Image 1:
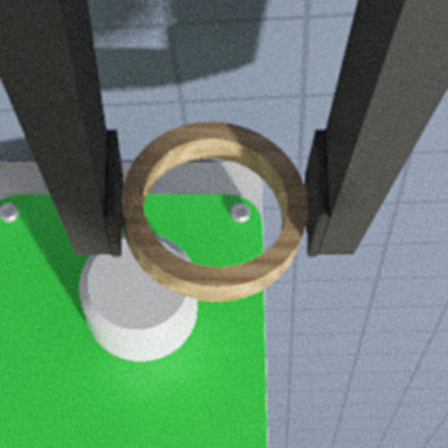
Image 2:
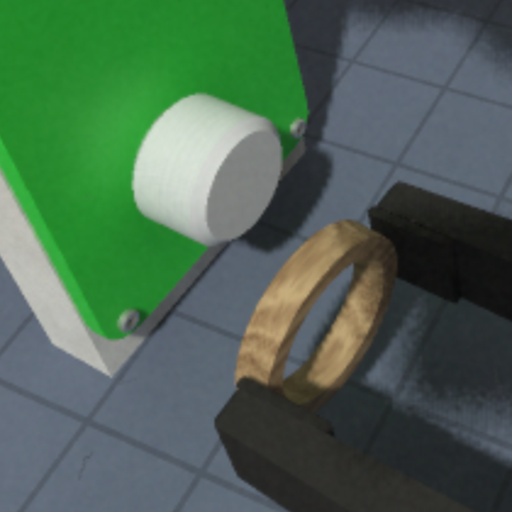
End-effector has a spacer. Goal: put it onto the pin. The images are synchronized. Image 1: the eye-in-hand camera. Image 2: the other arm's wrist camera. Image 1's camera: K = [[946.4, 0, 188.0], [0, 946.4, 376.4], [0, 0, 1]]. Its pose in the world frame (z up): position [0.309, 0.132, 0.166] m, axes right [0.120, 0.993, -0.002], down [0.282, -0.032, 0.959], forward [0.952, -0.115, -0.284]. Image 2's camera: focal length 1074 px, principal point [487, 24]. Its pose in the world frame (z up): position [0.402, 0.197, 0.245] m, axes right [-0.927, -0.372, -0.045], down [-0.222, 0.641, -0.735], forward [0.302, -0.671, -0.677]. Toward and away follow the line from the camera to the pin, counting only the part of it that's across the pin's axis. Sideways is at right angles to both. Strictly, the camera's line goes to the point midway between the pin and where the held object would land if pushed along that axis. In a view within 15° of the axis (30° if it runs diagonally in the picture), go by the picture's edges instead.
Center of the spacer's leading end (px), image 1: [212, 219]
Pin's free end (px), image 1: [137, 282]
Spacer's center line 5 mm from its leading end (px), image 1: [214, 206]
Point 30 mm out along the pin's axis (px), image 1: [129, 222]
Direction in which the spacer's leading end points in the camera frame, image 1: [-0.07, 0.33, 0.94]
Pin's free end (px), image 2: [245, 185]
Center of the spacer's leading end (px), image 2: [305, 311]
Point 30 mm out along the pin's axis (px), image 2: [379, 245]
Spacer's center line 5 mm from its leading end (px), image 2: [327, 325]
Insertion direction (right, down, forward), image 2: [-0.88, -0.30, 0.38]
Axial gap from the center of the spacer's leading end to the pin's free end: 24.5 mm
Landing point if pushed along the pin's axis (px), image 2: [195, 257]
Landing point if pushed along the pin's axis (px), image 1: [209, 268]
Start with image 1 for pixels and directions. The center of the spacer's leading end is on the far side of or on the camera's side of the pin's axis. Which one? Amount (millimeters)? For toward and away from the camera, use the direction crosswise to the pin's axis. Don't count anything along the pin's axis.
Far side, 2.7 mm
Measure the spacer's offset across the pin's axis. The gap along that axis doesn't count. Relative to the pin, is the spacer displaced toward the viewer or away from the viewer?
Away from the viewer
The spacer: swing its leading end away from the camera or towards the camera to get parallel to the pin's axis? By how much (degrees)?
Away, 2°
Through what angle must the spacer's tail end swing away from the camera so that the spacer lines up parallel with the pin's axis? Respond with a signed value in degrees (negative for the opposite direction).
-2
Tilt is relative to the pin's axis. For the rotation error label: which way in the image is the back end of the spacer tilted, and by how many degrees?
Right, 4°
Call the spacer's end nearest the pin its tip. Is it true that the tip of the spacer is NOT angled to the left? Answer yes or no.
no
